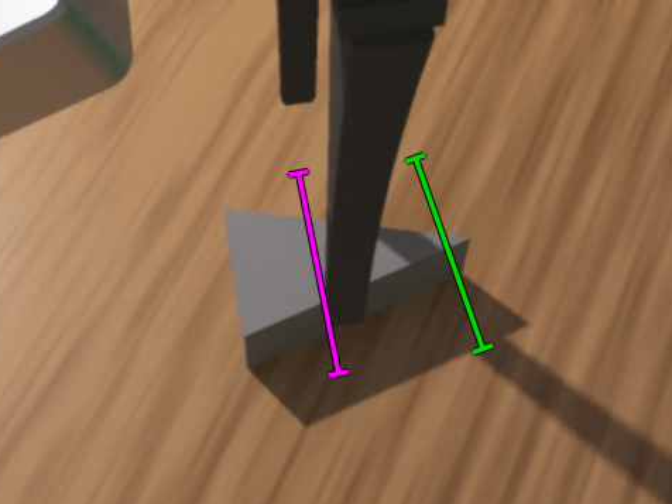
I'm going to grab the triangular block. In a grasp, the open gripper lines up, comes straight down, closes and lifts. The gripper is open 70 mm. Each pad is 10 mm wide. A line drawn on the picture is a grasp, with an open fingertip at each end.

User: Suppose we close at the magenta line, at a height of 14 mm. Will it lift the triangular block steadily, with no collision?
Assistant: Yes.
